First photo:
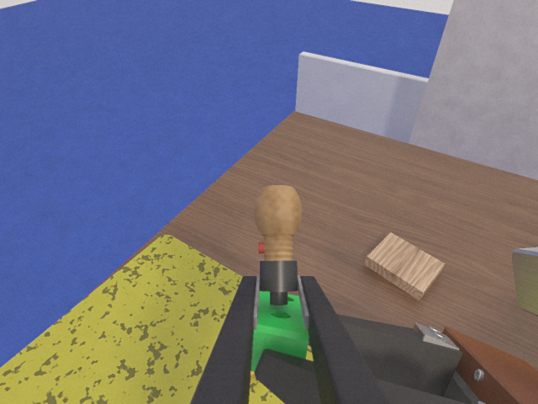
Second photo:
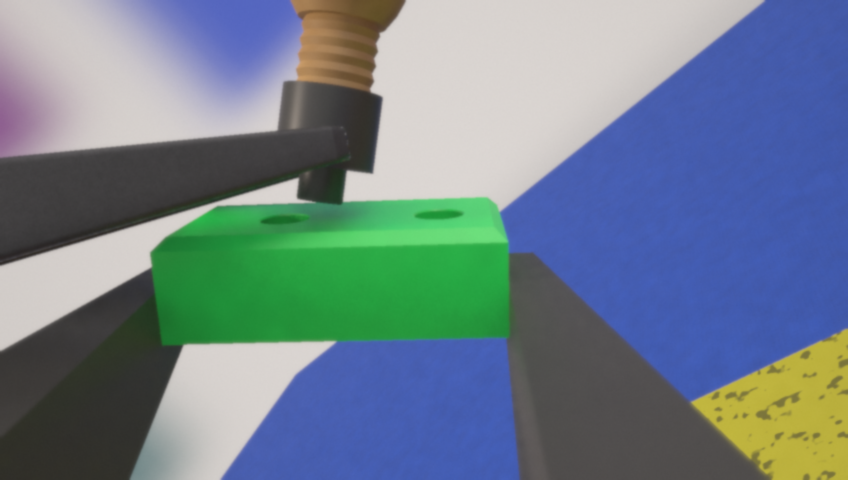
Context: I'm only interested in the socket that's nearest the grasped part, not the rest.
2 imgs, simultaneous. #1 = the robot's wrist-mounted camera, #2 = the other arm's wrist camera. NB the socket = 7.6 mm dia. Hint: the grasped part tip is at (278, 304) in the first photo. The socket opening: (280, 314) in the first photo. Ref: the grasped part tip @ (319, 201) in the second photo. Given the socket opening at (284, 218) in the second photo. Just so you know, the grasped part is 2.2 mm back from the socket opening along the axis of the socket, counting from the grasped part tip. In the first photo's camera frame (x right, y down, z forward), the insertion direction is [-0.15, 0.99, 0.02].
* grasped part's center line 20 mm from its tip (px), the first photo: (278, 254)
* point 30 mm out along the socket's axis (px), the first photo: (291, 239)
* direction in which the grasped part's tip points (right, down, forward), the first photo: [0.01, 0.99, -0.17]
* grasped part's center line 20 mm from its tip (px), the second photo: (335, 74)
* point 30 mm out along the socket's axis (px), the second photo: (266, 19)
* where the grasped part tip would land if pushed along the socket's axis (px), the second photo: (320, 215)
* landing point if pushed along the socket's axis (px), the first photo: (278, 309)
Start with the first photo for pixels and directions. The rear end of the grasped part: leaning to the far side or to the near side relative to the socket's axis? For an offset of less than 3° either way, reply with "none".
far side
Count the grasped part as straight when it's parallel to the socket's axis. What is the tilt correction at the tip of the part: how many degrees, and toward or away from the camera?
10° away from the camera
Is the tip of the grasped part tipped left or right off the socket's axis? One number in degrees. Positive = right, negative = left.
+9
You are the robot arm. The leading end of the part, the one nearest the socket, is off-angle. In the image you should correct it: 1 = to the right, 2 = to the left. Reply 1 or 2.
2
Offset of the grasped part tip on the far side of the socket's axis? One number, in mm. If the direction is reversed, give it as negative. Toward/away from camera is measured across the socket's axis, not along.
+6
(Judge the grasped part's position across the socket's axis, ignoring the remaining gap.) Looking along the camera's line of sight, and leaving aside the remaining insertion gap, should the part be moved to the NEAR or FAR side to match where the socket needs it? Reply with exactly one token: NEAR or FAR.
NEAR
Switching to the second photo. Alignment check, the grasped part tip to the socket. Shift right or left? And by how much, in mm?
left, 6 mm
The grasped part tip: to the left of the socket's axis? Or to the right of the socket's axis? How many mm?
right, 6 mm
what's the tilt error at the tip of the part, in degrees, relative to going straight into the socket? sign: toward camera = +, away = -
+8°
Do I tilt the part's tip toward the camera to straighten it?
No.
